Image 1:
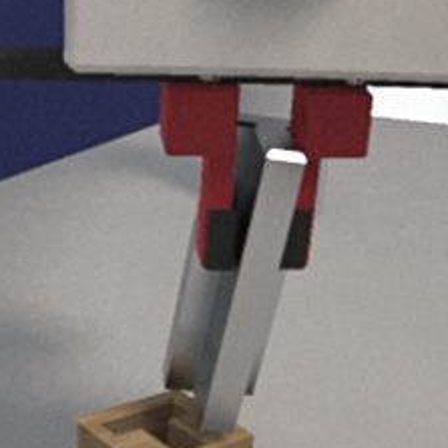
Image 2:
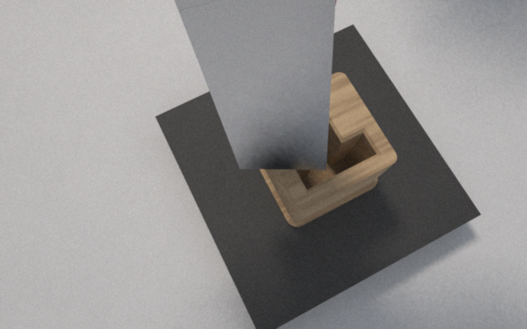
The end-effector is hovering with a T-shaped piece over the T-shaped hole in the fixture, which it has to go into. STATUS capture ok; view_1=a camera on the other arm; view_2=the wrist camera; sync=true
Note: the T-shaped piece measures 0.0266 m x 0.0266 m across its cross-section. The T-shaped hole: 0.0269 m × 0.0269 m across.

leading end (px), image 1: (210,405)
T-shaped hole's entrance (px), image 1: (164,428)
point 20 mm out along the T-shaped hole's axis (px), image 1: (167,365)
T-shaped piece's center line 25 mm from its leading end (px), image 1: (228,334)
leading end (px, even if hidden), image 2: (284,134)
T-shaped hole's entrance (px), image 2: (322,137)
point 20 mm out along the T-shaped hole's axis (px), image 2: (332,114)
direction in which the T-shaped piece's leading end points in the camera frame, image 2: [0.12, 0.45, 0.88]
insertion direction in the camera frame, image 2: [0.01, 0.27, 0.96]
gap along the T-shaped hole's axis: 6.1 mm
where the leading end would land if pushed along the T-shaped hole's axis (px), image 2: (283,140)
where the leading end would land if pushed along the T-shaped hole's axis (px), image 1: (209,423)
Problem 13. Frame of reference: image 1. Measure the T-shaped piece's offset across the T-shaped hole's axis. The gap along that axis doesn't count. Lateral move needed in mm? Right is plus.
-12.7 mm
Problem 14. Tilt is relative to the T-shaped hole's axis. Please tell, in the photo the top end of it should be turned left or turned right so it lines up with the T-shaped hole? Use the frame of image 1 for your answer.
left
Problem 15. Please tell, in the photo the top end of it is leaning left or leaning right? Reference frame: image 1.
right
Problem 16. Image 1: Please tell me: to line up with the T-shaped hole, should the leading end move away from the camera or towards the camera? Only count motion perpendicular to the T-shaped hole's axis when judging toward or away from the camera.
towards
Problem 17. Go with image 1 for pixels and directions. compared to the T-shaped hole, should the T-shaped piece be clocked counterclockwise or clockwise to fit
counterclockwise
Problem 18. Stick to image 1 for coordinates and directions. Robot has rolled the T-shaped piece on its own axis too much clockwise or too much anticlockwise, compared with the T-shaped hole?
clockwise
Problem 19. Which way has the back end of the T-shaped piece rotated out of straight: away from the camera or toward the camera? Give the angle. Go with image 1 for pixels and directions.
Toward the camera, 10°
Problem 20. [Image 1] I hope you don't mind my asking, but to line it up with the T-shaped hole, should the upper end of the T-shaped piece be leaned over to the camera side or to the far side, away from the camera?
Far side
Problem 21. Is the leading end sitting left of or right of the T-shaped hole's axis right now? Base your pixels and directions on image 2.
left
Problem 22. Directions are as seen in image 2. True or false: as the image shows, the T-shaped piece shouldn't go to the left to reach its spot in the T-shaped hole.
True
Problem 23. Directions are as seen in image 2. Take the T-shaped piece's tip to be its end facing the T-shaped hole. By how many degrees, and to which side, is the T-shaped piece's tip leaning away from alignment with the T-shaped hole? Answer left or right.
9 degrees, right
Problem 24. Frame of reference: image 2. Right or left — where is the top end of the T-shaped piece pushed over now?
It is pushed over to the left.
